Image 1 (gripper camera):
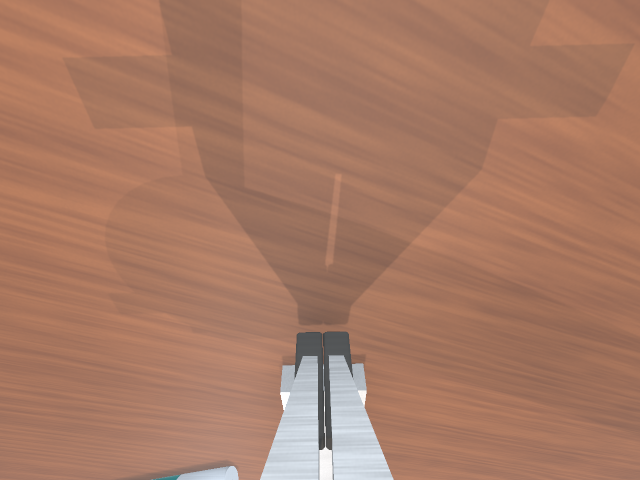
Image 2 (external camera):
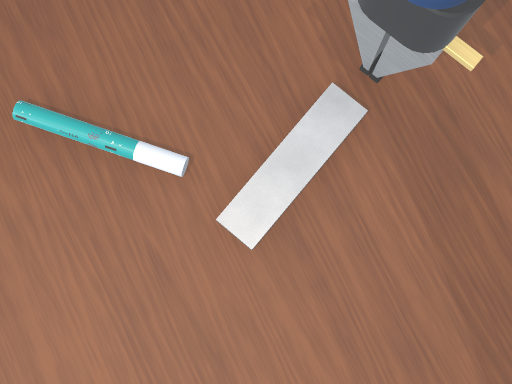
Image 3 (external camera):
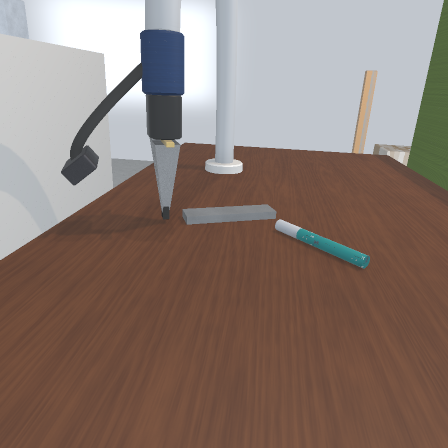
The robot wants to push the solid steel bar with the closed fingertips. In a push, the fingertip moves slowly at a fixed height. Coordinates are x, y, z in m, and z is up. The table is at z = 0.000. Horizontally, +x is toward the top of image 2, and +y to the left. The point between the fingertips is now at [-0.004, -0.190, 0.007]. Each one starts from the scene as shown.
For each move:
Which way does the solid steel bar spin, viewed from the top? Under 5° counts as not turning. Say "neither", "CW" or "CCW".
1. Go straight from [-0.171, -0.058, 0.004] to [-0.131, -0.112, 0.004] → CCW
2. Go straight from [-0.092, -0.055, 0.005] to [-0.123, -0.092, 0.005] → CCW
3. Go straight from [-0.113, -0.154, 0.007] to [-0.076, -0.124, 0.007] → neither
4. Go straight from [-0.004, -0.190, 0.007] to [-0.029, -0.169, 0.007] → neither
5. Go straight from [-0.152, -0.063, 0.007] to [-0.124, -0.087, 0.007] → neither
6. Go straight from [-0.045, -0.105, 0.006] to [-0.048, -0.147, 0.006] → CW
